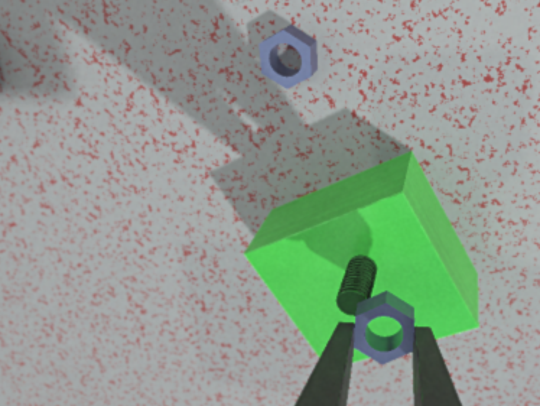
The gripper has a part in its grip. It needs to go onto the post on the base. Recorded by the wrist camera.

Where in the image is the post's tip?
(351, 304)
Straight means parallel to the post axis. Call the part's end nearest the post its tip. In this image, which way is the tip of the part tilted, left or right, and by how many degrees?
Left, 3 degrees
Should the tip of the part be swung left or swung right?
It should be swung right.
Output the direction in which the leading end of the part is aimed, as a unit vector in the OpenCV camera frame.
[0.03, -0.22, 0.98]
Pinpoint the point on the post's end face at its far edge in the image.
(349, 316)
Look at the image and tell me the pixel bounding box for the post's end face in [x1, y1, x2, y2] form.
[335, 291, 368, 316]
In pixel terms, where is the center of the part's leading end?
(384, 319)
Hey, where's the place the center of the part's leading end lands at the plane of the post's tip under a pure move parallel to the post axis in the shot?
(386, 313)
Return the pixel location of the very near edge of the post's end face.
(354, 291)
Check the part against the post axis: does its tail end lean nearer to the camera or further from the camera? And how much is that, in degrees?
16° nearer
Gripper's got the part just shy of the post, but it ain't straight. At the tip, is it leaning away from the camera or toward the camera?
Away
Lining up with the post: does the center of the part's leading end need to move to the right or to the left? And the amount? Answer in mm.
8.2 mm left
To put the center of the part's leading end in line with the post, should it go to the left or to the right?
Left
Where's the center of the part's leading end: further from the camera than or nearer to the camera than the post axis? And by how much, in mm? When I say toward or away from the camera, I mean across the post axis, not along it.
0.2 mm further
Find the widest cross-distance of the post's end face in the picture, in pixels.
33
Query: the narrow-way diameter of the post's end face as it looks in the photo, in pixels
25
